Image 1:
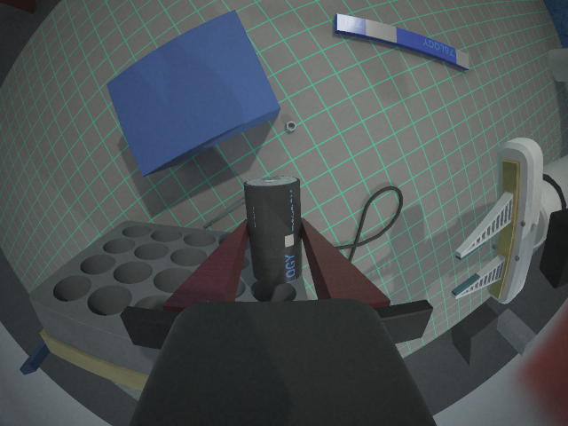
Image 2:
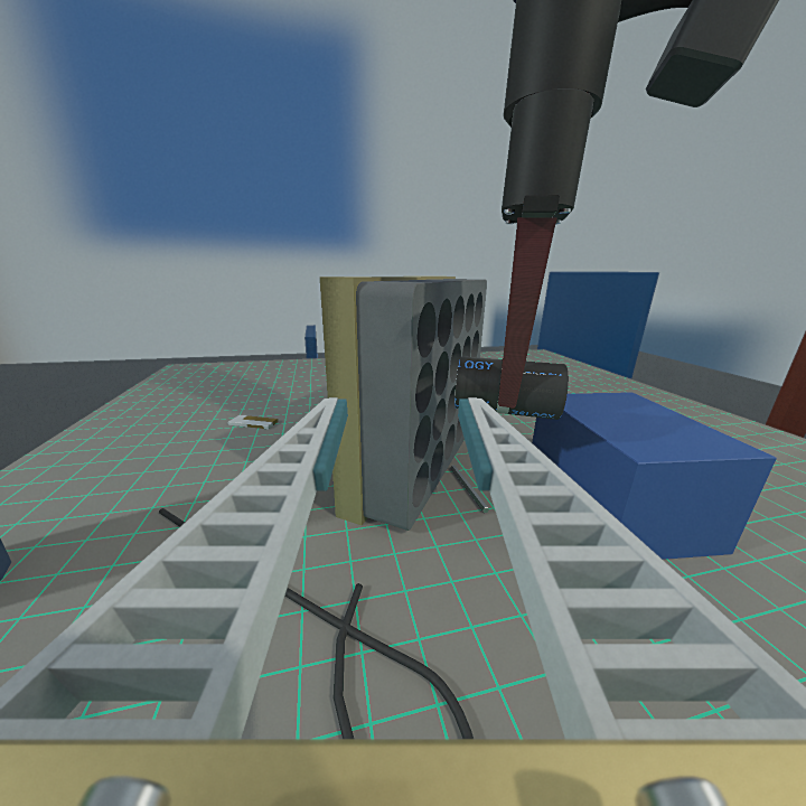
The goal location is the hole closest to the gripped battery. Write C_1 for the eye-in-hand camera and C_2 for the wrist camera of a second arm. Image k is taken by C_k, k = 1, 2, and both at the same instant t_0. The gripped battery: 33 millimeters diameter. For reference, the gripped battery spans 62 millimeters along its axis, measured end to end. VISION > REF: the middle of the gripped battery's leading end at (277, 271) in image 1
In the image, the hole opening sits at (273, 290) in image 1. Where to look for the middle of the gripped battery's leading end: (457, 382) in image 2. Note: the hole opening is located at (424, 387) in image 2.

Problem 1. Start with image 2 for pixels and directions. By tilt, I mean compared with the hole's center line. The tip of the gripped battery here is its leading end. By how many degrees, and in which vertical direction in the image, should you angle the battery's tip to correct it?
2.7° up
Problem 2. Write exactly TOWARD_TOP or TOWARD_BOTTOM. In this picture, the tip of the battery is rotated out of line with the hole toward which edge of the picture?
TOWARD_BOTTOM
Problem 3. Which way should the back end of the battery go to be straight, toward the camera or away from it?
Toward the camera, by 9.3°.
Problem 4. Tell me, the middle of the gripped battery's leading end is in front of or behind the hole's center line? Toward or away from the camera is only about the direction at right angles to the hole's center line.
in front
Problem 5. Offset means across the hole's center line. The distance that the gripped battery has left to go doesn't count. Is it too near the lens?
Yes
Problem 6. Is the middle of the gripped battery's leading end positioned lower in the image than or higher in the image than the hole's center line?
higher
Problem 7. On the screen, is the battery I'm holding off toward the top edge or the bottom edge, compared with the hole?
top
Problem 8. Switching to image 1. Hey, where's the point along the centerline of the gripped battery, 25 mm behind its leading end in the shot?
(275, 237)
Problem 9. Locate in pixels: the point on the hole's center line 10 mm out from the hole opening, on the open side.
(274, 279)
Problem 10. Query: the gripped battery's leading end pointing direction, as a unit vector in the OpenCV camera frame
[0.05, 0.95, 0.30]
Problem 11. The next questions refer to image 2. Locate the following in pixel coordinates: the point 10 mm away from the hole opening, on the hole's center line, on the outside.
(439, 390)
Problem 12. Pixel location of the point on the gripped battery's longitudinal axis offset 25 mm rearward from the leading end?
(498, 386)
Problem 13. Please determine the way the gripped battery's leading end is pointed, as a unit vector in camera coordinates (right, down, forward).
[-0.97, -0.11, 0.22]
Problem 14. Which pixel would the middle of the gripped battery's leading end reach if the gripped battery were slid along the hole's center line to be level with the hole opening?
(425, 378)
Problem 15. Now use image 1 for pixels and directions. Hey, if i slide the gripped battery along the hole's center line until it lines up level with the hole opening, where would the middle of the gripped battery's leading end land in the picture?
(274, 296)
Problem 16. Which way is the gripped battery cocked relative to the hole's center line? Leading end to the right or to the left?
right
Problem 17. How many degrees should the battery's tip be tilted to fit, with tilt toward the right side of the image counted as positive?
-9.6°
